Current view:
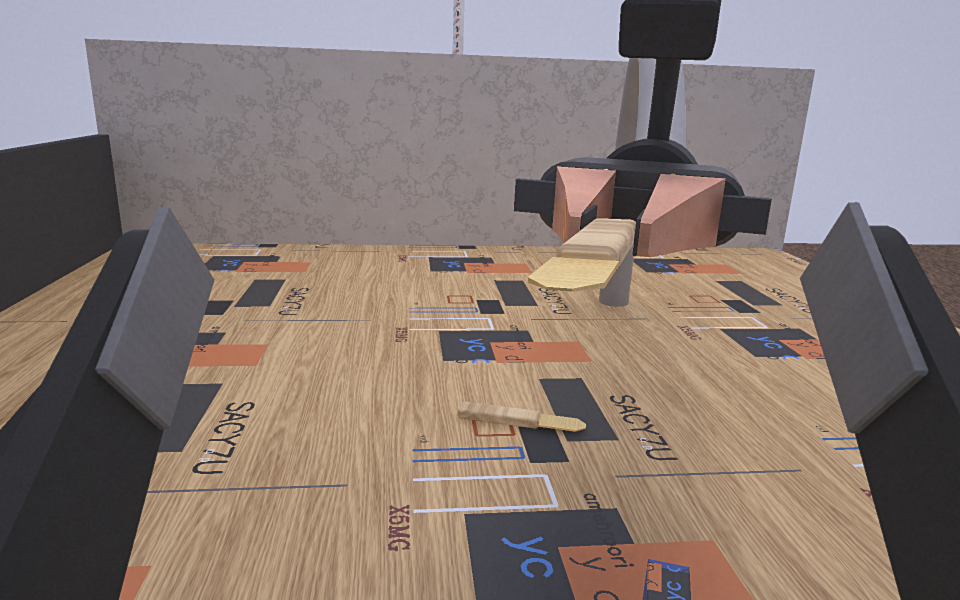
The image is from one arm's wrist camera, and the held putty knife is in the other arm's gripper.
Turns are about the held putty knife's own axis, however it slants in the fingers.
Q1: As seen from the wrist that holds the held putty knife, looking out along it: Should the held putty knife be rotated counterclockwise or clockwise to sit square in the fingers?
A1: counterclockwise
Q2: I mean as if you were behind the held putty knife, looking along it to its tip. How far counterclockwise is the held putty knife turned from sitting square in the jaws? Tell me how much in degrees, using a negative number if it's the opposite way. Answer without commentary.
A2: -3
